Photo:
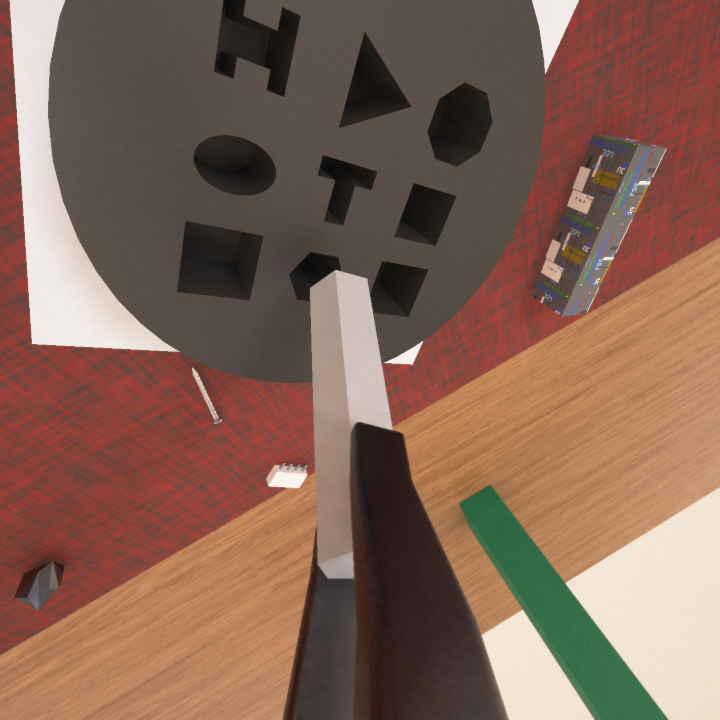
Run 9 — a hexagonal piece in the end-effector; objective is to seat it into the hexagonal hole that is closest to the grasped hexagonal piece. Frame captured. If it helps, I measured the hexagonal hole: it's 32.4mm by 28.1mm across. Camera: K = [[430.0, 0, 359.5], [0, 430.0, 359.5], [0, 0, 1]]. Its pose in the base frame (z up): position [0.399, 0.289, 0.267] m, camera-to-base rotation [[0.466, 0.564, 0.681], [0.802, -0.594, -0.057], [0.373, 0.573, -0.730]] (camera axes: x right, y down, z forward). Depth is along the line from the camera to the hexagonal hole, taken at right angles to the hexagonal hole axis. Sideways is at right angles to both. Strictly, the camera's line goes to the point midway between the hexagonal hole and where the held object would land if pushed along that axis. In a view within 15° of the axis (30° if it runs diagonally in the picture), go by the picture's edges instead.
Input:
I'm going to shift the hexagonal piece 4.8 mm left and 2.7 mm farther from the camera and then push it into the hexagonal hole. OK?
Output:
Not yet. Swing the hexagonal piece's back end 19.3 degrees right, pivoting on its tip. Then make that move, and slide it straight in.
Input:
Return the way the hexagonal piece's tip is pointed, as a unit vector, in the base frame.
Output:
[-0.02, 0.33, -0.94]
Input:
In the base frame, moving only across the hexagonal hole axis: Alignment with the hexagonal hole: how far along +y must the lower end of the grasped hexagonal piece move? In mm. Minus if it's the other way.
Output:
-4.8
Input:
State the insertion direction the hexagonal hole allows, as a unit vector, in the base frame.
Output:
[0.00, 0.00, -1.00]
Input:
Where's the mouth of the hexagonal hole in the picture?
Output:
[317, 278]
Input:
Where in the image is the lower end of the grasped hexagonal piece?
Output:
[341, 296]
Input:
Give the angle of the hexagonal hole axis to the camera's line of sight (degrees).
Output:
31.2 degrees
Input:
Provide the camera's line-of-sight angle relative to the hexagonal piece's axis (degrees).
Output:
40.2 degrees
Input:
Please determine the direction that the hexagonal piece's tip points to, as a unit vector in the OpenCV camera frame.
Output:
[-0.09, -0.75, 0.66]
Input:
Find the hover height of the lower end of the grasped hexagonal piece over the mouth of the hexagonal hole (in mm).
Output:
30.3 mm
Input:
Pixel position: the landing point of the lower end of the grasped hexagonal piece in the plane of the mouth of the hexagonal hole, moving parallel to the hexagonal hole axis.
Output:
[322, 269]
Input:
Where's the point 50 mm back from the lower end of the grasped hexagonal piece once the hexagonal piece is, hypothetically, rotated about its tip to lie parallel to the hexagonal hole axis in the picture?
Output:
[383, 353]
